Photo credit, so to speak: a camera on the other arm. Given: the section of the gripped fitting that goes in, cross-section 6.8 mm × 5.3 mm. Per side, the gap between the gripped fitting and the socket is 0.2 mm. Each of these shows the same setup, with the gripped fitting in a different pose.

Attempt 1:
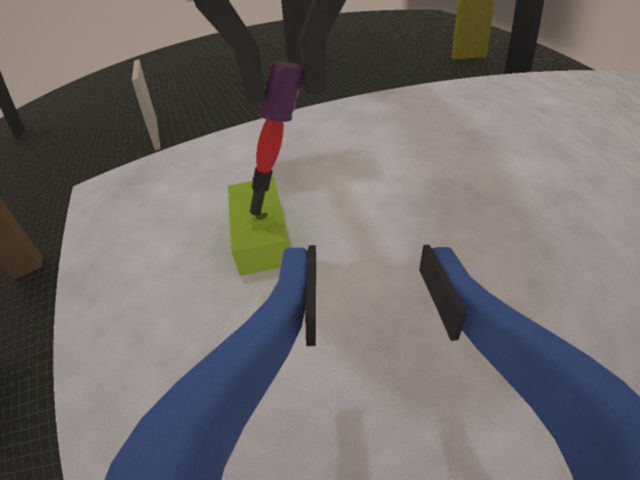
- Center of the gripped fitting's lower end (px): (255, 212)
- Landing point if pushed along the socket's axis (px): (256, 216)
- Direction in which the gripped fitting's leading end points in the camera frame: [-0.27, 0.71, 0.65]

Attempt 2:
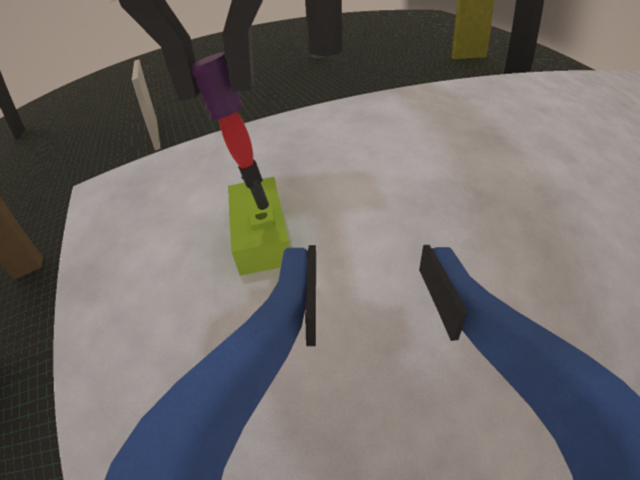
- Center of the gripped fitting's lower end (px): (263, 206)
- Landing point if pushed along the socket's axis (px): (266, 219)
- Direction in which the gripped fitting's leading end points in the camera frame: [0.18, 0.65, 0.73]

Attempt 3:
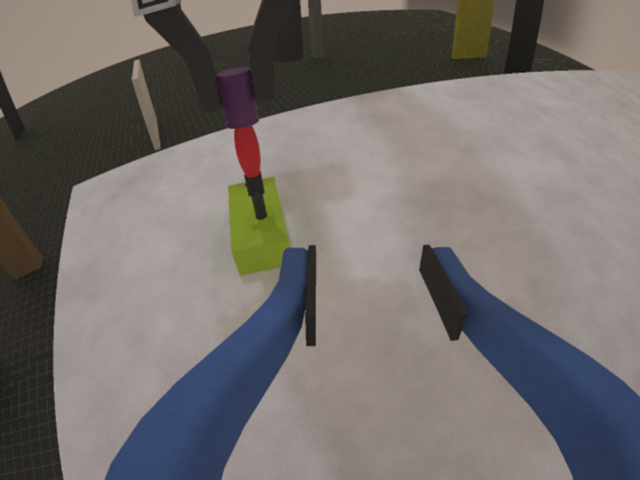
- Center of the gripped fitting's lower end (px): (261, 215)
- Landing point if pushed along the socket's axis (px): (261, 215)
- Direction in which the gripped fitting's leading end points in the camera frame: [0.05, 0.69, 0.72]
